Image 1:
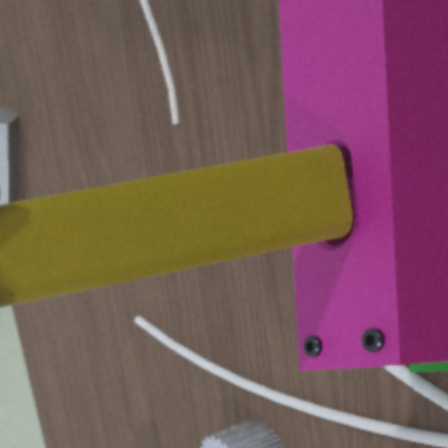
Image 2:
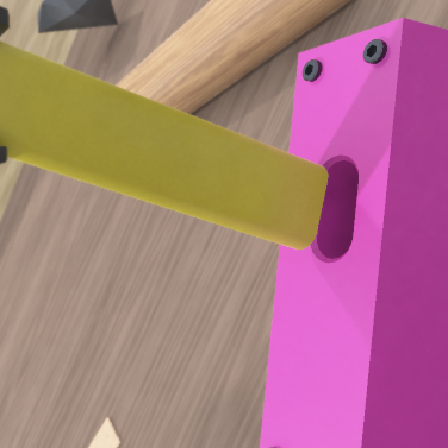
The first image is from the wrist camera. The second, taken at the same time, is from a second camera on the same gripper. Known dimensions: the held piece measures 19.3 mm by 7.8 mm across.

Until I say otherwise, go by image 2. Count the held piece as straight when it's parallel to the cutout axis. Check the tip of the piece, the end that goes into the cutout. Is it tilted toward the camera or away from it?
Away from it

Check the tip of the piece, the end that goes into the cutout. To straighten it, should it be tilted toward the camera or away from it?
Toward the camera

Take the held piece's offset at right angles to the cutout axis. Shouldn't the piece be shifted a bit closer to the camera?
Yes

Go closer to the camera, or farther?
Closer.

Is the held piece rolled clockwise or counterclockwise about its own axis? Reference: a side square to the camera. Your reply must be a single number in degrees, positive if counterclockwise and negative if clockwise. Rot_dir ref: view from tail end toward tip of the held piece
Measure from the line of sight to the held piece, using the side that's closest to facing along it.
17

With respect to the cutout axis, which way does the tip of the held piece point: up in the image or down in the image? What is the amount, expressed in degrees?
Down, 8 degrees

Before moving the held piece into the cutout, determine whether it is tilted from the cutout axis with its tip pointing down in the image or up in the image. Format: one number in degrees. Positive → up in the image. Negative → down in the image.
-8
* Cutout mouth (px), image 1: [331, 196]
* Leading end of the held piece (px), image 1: [337, 190]
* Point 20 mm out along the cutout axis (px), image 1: [251, 197]
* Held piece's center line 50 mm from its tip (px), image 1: [117, 233]
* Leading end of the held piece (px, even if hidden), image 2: [310, 208]
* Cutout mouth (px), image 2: [333, 209]
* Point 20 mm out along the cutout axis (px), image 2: [256, 197]
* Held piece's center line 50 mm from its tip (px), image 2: [122, 141]
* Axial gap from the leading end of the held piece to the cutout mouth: 0.24 cm
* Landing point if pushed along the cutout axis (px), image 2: [318, 209]
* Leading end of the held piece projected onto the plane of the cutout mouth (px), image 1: [346, 190]

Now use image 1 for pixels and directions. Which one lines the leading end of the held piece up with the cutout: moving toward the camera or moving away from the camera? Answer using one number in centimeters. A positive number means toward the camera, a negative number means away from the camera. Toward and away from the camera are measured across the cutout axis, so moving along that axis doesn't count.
-0.40
